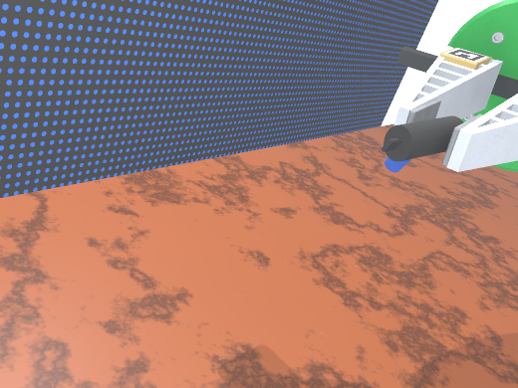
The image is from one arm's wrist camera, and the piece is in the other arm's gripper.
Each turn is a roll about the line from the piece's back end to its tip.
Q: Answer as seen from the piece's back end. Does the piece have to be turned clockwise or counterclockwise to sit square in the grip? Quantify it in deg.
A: 28° clockwise
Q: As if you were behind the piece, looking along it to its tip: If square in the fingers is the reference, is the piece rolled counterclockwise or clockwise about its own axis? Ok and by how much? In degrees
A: 28° counterclockwise
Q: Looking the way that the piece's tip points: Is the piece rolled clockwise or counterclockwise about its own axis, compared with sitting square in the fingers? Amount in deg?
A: 28° counterclockwise
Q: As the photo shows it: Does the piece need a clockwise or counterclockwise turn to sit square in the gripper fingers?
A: Counterclockwise
